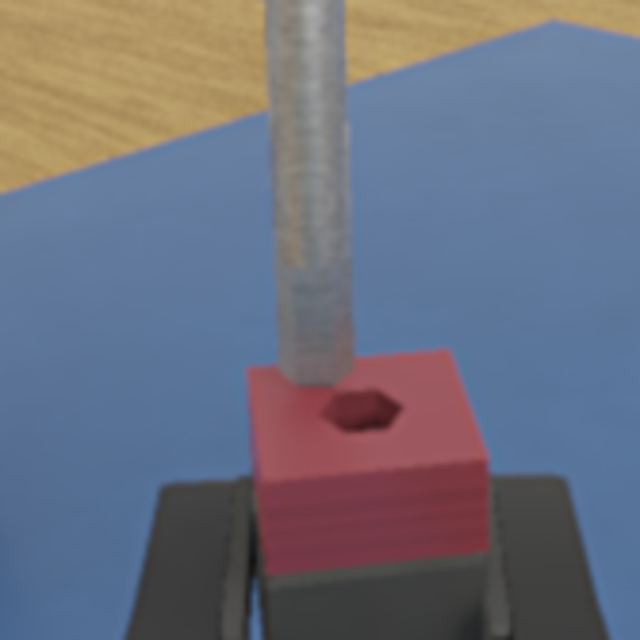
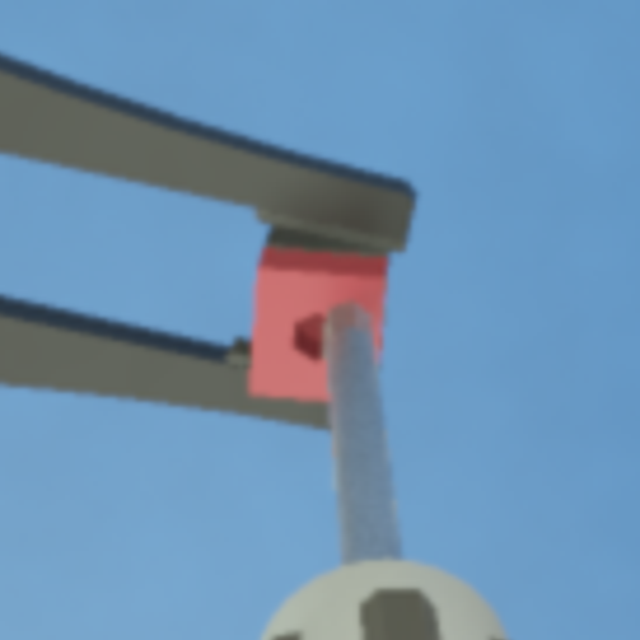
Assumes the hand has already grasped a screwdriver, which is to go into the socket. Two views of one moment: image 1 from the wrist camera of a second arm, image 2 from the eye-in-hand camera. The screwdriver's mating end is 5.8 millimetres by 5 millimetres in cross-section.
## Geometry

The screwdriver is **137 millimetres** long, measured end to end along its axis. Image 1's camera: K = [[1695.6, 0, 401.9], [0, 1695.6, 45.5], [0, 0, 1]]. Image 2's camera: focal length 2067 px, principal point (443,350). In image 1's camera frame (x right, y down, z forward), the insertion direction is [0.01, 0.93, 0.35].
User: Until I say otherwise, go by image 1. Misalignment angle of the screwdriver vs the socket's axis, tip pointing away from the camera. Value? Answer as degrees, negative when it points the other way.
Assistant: -5
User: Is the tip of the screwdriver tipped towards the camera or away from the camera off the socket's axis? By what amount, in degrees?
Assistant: 5 degrees towards
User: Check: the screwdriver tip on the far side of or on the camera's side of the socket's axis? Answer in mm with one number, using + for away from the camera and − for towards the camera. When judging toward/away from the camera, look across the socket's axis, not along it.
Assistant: 3.2
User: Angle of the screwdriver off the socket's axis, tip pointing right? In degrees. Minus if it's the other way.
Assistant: 0
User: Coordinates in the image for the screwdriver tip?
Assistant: (317,373)
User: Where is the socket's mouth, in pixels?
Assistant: (361,410)
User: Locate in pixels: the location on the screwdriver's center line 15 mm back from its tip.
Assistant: (310,190)
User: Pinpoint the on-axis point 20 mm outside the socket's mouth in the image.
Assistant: (357,169)
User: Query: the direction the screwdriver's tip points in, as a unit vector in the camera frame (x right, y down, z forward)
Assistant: [0.02, 0.96, 0.27]
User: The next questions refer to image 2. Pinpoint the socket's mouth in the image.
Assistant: (316,337)
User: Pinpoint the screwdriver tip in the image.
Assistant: (347,320)
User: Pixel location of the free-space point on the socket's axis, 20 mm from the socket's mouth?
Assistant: (303,399)
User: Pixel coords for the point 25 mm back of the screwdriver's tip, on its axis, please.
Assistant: (355,401)
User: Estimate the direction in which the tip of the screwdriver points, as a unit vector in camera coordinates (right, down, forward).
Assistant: [-0.08, -0.37, 0.93]
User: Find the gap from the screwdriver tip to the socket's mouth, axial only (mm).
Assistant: 1.3
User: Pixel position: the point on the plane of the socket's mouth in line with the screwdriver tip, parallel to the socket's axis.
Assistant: (347,316)
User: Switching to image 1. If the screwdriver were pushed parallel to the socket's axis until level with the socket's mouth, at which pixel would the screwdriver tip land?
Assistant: (317,389)
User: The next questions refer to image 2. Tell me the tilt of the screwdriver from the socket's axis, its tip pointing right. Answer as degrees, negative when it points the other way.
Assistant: -5
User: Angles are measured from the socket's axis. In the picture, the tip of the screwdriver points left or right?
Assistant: left
